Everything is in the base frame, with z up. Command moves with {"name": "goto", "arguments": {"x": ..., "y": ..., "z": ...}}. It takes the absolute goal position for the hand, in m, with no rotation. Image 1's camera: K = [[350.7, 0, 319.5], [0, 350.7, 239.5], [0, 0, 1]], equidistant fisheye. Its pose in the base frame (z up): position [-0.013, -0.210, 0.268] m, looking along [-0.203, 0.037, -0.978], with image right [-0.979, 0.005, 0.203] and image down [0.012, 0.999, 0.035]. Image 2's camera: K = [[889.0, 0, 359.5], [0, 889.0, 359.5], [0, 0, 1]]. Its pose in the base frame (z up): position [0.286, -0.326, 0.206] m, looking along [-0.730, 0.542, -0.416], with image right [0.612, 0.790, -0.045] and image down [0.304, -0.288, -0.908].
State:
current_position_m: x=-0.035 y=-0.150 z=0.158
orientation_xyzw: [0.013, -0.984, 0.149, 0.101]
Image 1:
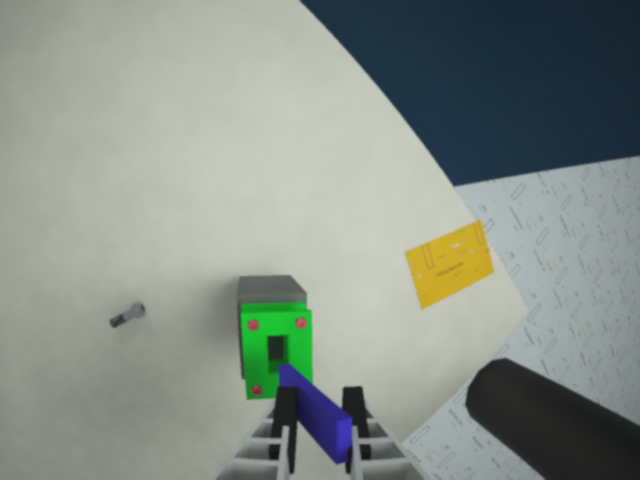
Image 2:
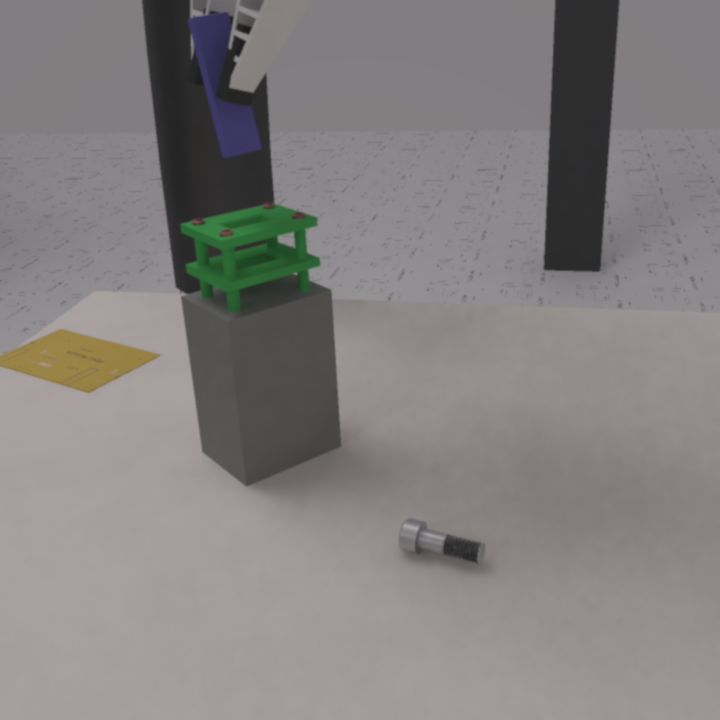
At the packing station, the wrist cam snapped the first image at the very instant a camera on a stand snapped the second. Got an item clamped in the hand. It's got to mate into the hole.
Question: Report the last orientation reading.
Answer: [0.013, -0.984, 0.149, 0.101]

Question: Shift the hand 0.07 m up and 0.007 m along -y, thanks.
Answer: {"name": "goto", "arguments": {"x": -0.035, "y": -0.157, "z": 0.228}}
